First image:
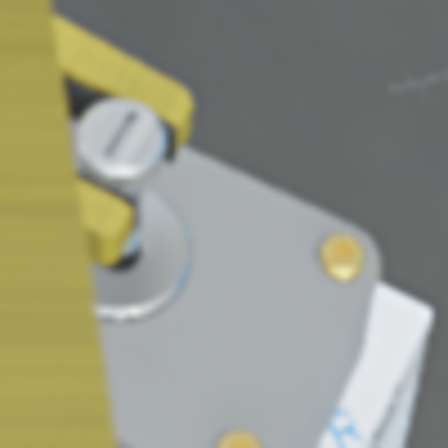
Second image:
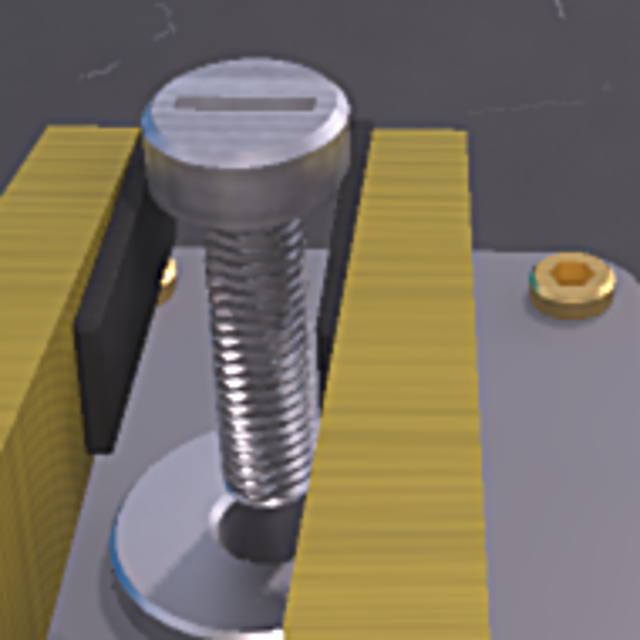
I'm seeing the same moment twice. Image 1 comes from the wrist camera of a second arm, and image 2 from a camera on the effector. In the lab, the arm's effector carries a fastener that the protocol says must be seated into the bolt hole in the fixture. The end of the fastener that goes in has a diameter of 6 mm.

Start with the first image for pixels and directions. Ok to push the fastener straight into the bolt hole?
Yes. It's lined up and straight, so slide it straight in.
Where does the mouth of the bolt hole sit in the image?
(118,246)
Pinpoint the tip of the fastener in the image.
(121,236)
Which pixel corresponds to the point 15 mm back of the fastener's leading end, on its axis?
(121,179)
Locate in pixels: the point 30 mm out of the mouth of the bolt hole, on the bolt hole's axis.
(119,132)
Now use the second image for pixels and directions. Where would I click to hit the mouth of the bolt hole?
(274,518)
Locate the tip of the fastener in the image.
(270,477)
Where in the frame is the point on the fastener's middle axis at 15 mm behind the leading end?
(256,272)
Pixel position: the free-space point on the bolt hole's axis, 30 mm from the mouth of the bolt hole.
(248,93)
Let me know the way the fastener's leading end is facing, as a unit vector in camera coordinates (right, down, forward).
[0.00, 0.90, 0.43]
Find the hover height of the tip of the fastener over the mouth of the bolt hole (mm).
2.9 mm
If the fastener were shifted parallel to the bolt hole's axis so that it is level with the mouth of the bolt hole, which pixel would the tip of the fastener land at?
(273,514)
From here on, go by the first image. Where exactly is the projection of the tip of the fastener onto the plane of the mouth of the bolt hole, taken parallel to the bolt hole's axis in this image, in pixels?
(121,246)
